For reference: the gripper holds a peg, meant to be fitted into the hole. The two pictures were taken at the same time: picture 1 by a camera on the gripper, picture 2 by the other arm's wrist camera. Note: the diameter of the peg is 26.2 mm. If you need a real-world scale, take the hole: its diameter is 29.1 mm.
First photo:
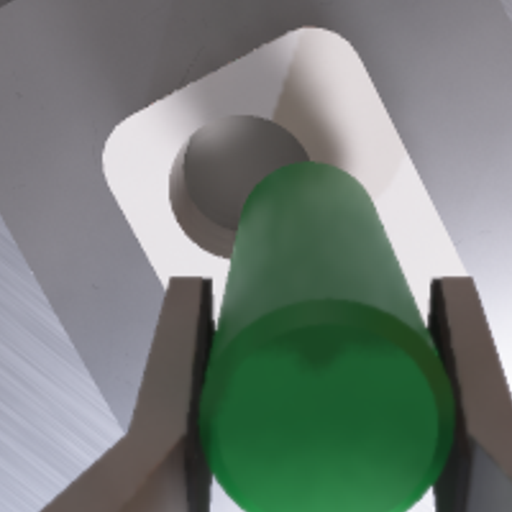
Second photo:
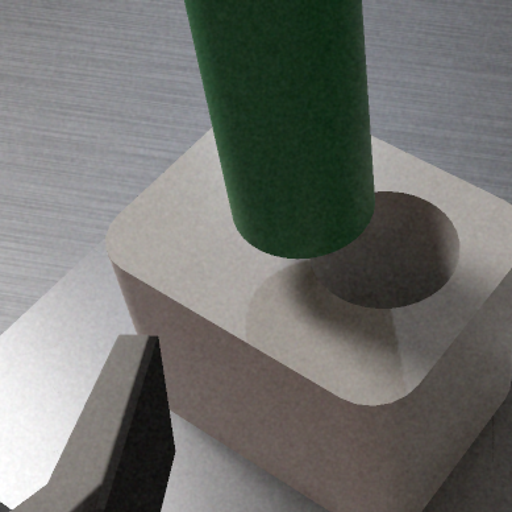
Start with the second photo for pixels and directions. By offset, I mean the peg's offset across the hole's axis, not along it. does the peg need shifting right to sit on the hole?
yes
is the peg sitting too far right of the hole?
no
